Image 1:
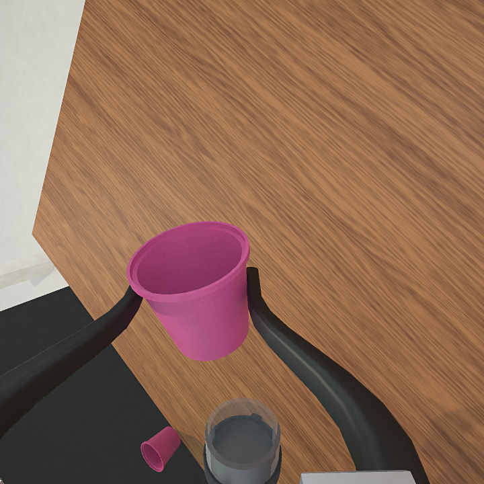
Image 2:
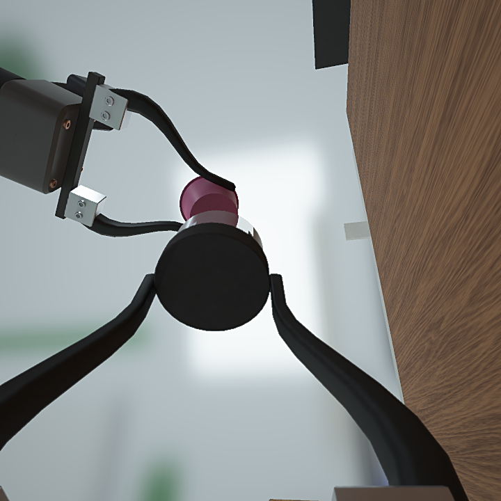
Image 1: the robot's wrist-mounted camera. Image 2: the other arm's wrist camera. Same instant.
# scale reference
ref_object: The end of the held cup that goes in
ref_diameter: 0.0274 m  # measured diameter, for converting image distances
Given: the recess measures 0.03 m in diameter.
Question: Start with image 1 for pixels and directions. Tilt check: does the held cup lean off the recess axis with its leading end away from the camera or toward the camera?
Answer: away

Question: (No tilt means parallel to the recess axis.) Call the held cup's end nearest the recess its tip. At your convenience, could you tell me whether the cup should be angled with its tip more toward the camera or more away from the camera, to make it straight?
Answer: Toward

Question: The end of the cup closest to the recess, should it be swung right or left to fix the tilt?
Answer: It should be swung left.

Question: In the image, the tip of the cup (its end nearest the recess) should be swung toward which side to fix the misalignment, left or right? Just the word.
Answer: left

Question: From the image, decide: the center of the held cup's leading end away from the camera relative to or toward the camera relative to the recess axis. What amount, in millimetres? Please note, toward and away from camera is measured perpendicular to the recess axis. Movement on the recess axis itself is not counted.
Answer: toward, 2.8 mm

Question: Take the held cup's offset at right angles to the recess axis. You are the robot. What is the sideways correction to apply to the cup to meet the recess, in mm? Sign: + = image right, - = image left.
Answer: +11.9 mm
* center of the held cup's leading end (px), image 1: [212, 329]
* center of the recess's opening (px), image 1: [242, 429]
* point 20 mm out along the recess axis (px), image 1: [243, 400]
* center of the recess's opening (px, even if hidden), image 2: [218, 252]
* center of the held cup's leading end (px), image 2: [214, 217]
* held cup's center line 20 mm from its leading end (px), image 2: [211, 209]
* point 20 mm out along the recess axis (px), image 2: [222, 232]
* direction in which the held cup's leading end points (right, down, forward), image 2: [0.19, 0.34, -0.92]
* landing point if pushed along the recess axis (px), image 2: [199, 273]
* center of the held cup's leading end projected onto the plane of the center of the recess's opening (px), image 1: [216, 436]

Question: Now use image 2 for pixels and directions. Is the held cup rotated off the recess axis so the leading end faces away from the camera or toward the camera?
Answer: toward

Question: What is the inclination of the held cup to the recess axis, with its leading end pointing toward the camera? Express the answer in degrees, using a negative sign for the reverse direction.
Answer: 9
